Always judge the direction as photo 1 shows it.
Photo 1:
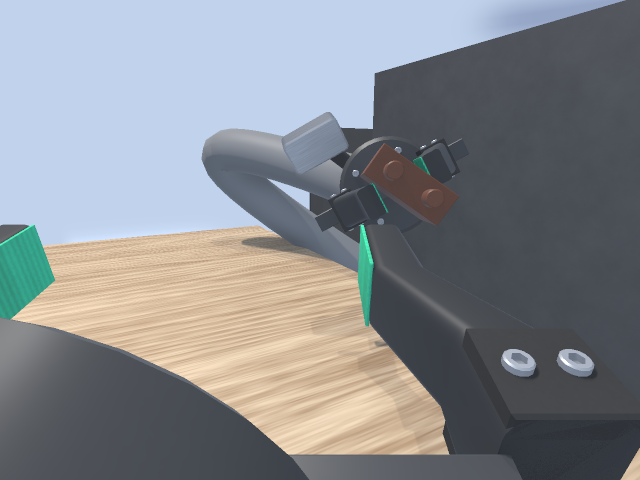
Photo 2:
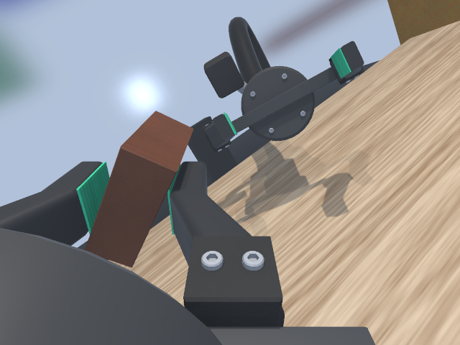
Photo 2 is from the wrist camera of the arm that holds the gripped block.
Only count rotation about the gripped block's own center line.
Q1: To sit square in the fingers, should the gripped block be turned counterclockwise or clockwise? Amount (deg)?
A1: 26.9° clockwise
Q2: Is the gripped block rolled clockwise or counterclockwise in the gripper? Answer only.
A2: counterclockwise
